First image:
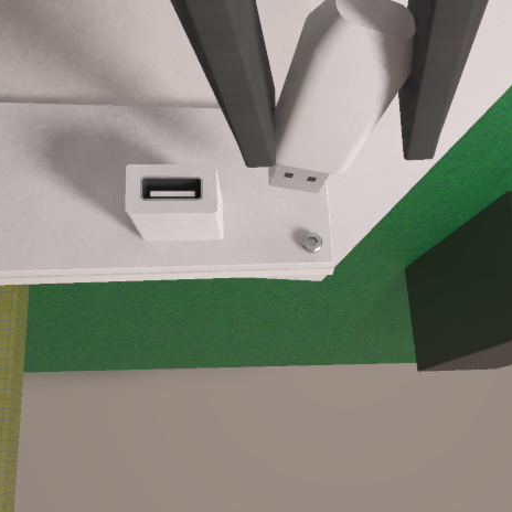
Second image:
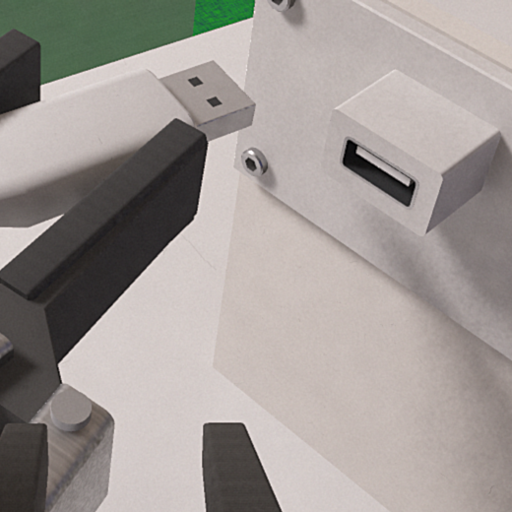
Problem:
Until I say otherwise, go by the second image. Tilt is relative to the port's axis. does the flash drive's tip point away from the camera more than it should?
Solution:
no
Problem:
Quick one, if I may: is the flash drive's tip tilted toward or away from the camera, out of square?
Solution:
Toward
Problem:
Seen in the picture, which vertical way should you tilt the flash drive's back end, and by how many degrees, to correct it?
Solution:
Down, 10.5°
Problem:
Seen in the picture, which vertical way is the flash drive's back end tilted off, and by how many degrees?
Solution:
Up, 10.5°
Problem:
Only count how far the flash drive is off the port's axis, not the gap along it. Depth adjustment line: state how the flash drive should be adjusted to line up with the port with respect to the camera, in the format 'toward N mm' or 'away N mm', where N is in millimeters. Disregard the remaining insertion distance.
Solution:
toward 16 mm
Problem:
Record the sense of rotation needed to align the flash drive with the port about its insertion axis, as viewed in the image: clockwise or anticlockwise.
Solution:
anticlockwise
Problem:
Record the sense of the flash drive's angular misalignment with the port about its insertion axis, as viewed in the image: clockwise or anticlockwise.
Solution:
clockwise
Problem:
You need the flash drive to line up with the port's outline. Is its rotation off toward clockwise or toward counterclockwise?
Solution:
It's off toward clockwise.
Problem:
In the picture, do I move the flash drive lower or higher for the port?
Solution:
Move it lower in the picture.
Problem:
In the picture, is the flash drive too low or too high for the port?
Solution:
It's too high in the picture.
